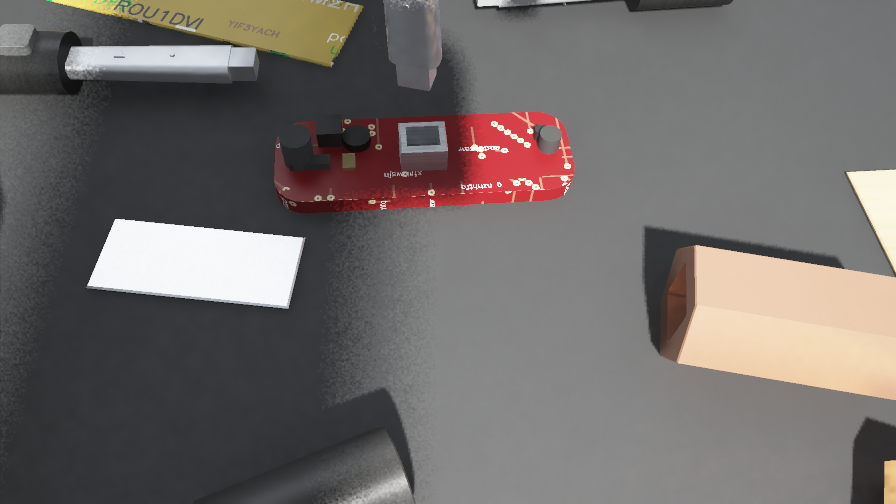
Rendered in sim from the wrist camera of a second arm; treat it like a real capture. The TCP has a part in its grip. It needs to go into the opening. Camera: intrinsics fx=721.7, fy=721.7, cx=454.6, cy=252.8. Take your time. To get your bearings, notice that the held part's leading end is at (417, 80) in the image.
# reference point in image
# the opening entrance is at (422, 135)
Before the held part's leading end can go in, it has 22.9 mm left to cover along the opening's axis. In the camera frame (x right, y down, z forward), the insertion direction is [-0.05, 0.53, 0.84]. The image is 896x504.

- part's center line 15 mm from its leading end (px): (412, 22)
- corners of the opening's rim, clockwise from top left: (405, 127), (438, 125), (440, 144), (407, 146)
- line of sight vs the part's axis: 47°
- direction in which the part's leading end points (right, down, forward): [0.02, 0.55, 0.83]
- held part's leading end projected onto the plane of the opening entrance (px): (417, 151)
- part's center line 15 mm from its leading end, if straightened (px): (417, 23)

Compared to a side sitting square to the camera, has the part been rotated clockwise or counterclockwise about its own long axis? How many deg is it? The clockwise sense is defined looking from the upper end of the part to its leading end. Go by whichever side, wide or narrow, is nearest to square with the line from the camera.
clockwise, 19°

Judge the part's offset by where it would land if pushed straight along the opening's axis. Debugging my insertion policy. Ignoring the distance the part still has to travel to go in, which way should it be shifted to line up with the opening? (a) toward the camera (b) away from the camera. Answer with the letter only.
b

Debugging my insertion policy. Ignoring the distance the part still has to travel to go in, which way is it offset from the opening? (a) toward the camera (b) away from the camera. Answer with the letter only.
a

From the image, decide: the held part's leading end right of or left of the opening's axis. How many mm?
left, 1.4 mm

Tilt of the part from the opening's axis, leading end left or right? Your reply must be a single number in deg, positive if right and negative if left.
+4

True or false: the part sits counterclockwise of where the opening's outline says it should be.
False.
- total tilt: 4°
